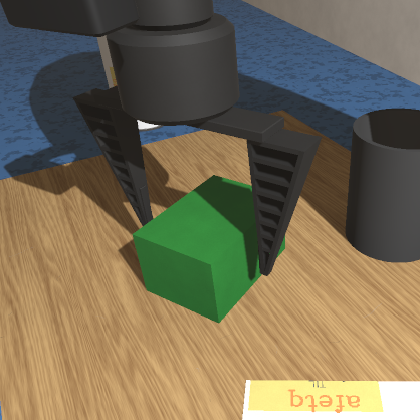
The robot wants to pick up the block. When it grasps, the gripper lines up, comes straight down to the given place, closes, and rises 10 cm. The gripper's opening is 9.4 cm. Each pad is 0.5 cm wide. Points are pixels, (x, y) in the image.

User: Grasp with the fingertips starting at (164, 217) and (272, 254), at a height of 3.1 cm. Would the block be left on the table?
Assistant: No
